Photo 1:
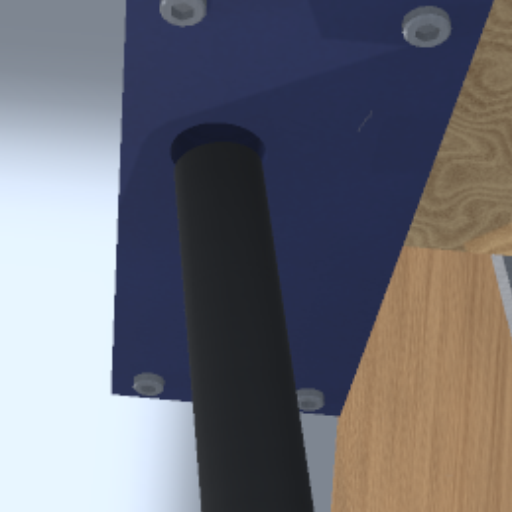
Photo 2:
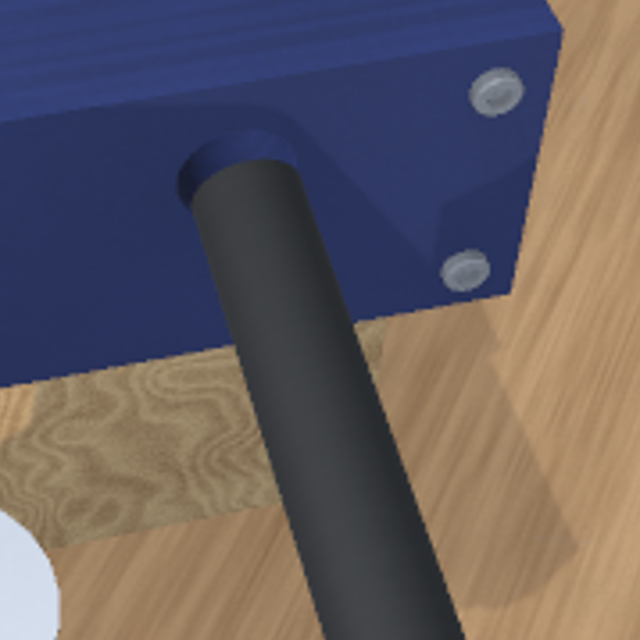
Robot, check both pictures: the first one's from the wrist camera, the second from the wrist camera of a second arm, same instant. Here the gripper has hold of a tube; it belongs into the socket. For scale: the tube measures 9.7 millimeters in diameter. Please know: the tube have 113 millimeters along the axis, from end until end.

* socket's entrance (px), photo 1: [218, 153]
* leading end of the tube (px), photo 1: [218, 169]
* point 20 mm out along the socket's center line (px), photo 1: [210, 313]
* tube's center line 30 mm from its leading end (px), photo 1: [248, 434]
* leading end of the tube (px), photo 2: [246, 194]
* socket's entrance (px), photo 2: [236, 175]
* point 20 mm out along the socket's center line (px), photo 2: [302, 352]
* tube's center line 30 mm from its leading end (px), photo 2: [350, 506]
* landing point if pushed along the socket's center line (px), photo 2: [239, 175]
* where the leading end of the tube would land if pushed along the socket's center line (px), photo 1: [219, 152]

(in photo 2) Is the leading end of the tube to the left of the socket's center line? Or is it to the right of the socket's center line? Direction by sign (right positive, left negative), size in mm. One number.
0.2

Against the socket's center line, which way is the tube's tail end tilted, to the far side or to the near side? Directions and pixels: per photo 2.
far side
